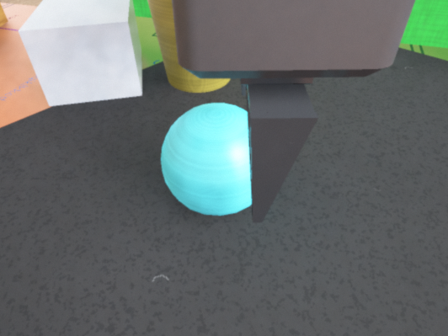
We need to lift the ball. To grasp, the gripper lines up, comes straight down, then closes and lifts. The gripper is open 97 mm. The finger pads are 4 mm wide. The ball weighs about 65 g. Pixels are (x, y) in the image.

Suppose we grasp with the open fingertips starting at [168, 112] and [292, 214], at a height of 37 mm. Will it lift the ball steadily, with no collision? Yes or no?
Yes
